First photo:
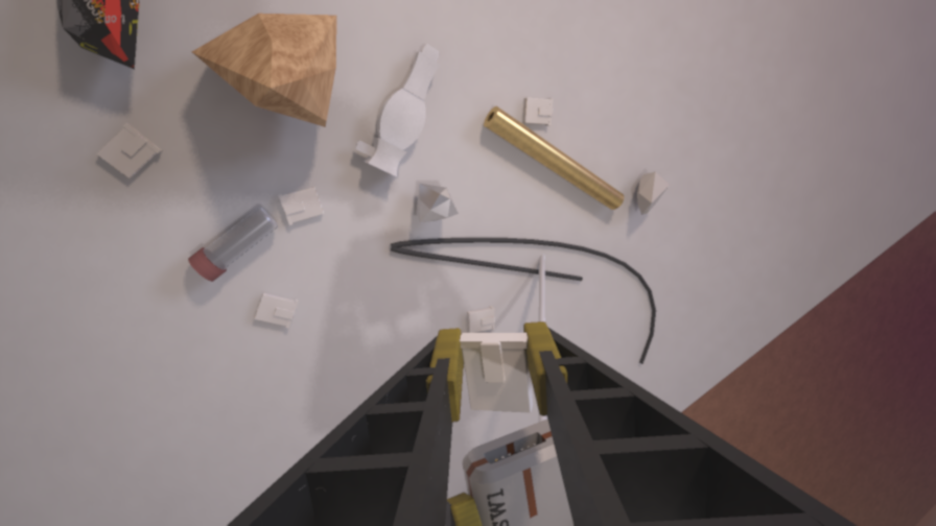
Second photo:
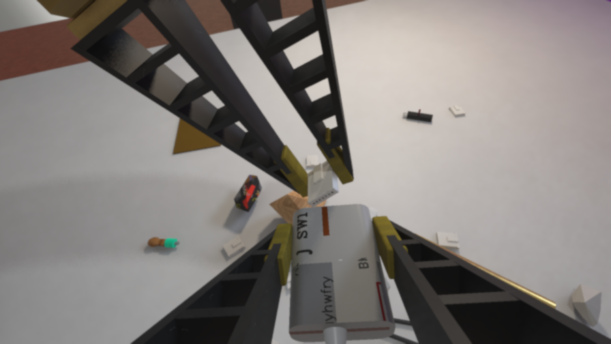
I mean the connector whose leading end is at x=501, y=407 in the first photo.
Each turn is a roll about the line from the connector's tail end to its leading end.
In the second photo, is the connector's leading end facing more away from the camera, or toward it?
Toward

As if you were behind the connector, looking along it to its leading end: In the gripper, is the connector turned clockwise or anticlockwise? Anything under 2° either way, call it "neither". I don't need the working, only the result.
Clockwise

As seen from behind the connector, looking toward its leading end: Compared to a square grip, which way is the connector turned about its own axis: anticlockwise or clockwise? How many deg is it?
Clockwise, 15.1°
